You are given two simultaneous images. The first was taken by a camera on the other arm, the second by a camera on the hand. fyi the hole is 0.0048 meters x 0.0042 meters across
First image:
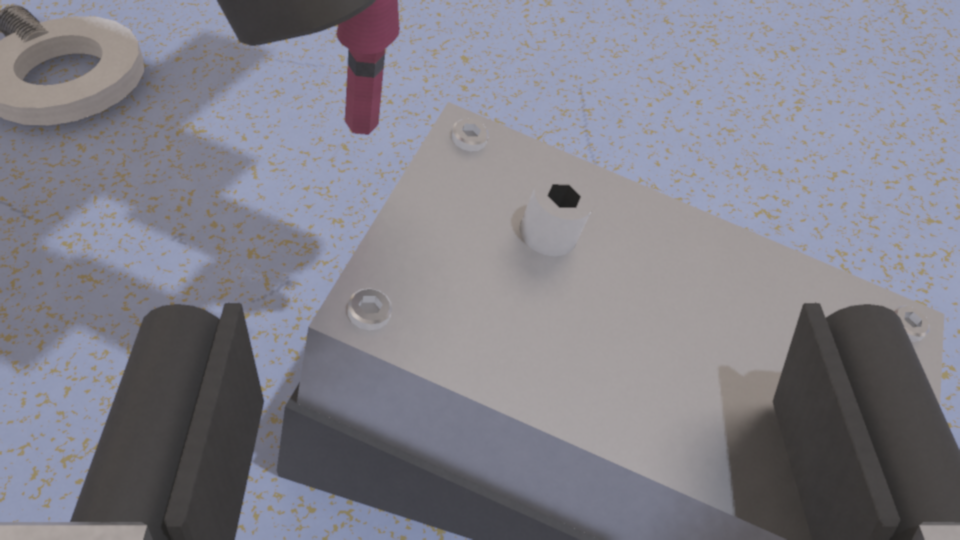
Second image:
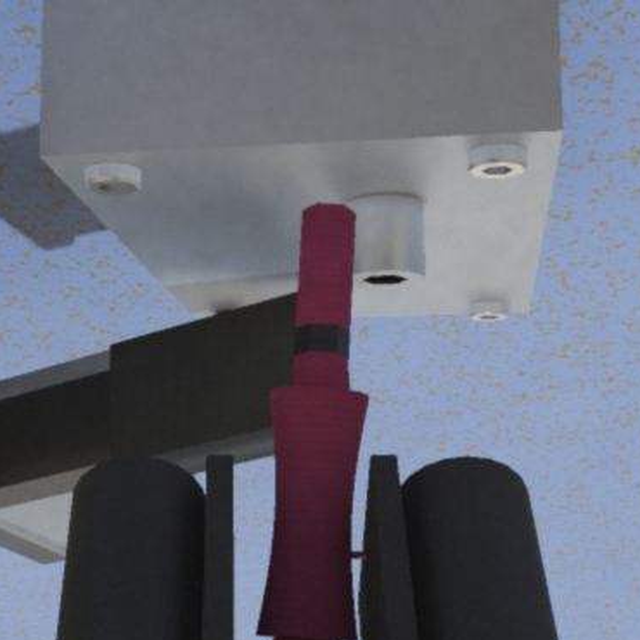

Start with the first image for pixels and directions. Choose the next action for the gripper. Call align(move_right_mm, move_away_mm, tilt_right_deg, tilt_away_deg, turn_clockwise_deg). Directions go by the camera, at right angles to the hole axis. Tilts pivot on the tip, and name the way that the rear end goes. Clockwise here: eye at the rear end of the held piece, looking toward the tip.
align(28.3, -1.6, 4, 3, -9)
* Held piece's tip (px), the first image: (361, 124)
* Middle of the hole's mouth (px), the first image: (564, 196)
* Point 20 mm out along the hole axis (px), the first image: (613, 82)
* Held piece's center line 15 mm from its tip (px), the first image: (367, 35)
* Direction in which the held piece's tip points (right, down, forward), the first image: [-0.15, 0.59, 0.80]
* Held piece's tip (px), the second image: (329, 210)
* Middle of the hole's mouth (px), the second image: (384, 279)
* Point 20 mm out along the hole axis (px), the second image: (387, 476)
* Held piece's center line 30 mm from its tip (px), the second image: (310, 573)
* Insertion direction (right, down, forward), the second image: [0.00, -0.99, 0.14]
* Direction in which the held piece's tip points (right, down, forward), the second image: [0.06, -0.98, 0.18]
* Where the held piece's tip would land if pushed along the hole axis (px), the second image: (329, 206)
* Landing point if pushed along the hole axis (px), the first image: (361, 125)
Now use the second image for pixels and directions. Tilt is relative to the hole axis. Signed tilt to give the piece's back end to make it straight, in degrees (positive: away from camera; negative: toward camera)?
+3°
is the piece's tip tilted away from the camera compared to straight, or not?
yes
